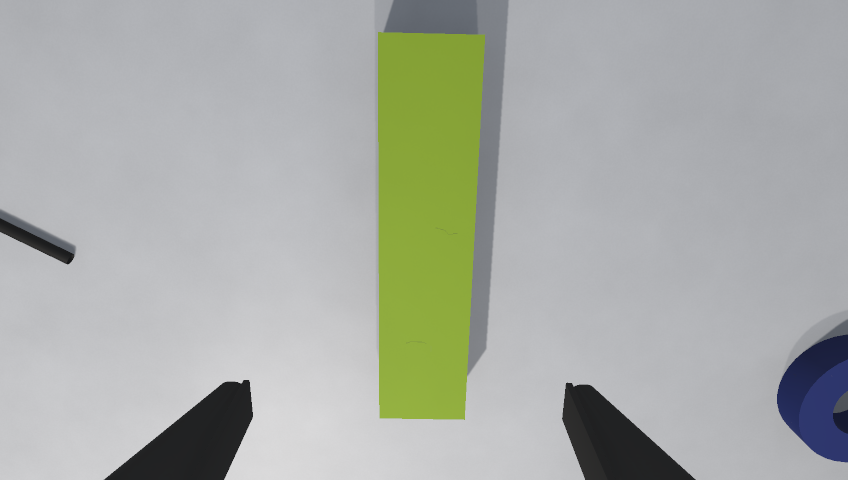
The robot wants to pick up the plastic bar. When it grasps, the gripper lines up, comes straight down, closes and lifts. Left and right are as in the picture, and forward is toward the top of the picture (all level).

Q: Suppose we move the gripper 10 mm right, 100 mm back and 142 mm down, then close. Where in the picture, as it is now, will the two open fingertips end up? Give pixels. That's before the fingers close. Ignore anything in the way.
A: (364, 403) and (503, 404)

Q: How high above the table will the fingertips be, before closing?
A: 9 mm

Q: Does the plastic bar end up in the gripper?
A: No
